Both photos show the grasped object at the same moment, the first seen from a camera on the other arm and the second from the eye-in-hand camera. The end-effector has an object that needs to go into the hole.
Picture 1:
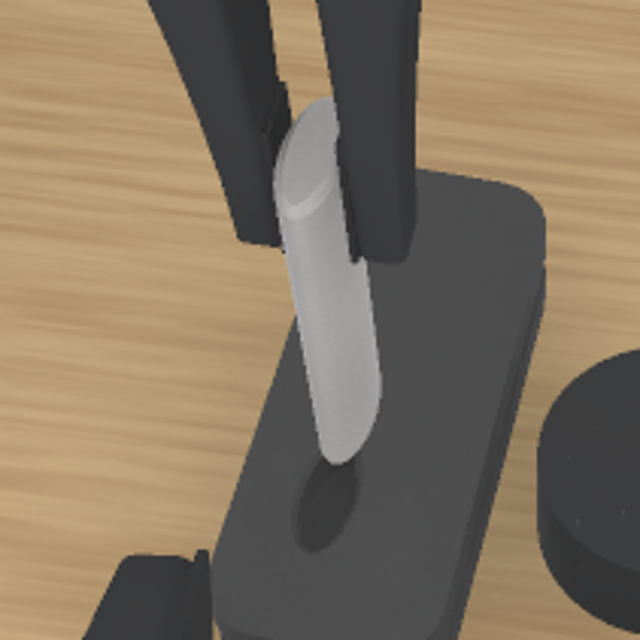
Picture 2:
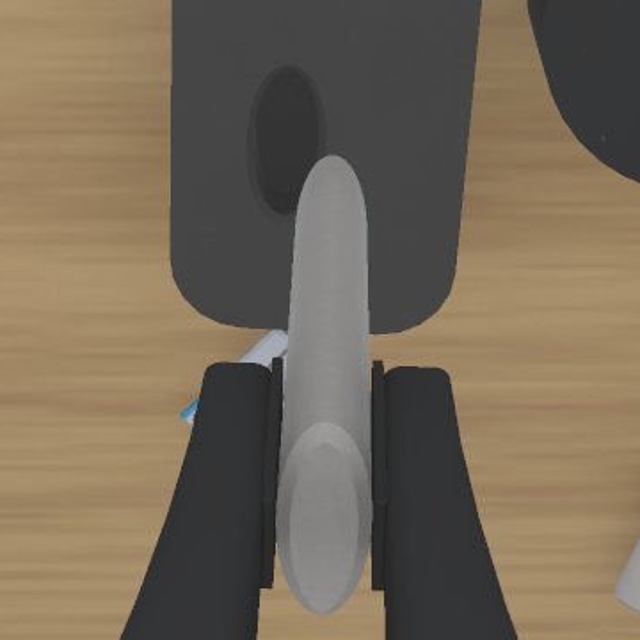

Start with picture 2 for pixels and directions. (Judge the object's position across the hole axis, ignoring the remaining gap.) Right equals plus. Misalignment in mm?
6.0 mm

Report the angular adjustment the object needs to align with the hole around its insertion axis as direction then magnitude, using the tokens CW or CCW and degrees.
CW 2
